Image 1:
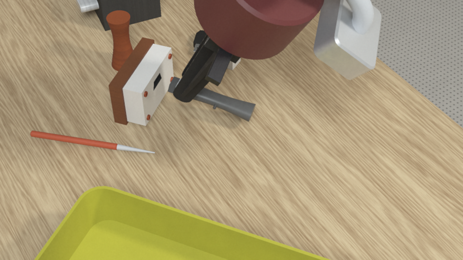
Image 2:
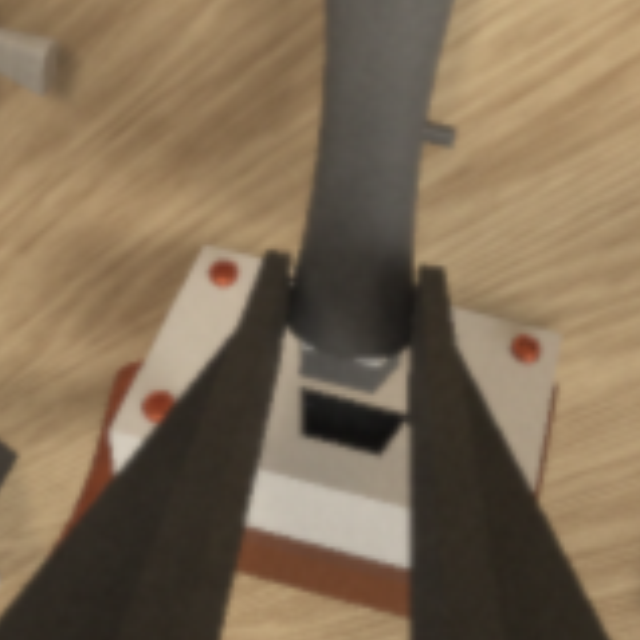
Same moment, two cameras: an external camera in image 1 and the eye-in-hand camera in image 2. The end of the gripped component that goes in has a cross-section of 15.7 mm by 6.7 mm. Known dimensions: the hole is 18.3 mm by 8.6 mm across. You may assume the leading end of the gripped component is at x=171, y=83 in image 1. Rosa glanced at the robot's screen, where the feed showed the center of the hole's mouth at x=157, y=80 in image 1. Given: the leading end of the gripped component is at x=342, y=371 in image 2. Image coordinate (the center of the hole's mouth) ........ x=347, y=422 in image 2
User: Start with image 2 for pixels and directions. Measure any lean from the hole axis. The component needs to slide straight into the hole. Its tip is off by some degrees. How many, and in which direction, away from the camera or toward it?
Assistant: 11 degrees, toward the camera.
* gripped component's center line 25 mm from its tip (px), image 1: x=198, y=92
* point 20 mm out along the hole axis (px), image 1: x=178, y=85
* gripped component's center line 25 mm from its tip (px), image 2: x=359, y=235
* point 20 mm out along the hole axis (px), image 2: x=356, y=344
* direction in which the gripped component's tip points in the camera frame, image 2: [-0.14, 0.84, 0.52]
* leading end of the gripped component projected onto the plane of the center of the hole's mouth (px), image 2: x=337, y=418
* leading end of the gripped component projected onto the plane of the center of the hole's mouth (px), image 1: x=158, y=80
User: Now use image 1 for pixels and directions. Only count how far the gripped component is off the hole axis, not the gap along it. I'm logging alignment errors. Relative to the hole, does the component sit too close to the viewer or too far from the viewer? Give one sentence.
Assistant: It sits too far from the viewer.
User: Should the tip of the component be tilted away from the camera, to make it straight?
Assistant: Yes
